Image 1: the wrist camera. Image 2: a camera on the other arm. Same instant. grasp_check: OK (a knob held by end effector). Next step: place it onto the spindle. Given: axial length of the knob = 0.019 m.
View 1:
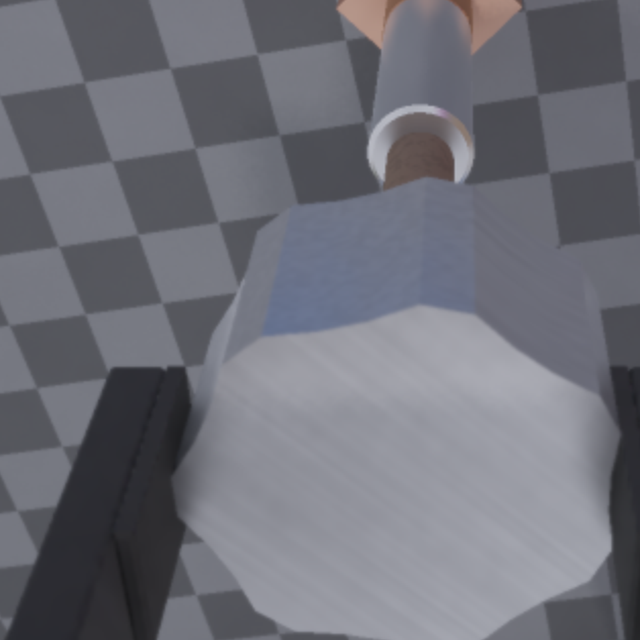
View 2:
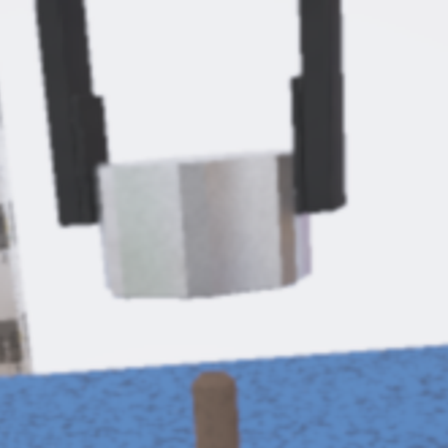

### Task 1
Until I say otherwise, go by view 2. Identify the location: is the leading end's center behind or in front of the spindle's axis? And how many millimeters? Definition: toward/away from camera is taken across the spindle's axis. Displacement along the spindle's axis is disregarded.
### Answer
0.0 mm
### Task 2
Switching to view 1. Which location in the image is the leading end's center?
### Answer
(409, 348)
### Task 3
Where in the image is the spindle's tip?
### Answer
(414, 263)
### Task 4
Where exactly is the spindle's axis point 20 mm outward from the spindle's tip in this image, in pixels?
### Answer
(407, 388)
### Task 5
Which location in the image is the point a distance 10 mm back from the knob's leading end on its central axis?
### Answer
(405, 420)
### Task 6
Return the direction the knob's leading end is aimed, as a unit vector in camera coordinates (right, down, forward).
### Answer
[0.00, -0.54, 0.84]
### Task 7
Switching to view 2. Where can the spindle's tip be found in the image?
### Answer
(213, 372)
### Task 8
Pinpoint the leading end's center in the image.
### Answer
(207, 283)
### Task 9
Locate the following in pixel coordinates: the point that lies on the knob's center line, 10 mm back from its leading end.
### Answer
(202, 218)
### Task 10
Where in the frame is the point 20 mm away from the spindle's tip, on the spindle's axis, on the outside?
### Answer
(204, 246)
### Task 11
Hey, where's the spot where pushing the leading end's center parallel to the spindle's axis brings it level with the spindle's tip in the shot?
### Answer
(213, 372)
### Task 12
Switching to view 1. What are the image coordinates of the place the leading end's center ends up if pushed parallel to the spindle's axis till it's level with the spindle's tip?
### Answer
(414, 263)
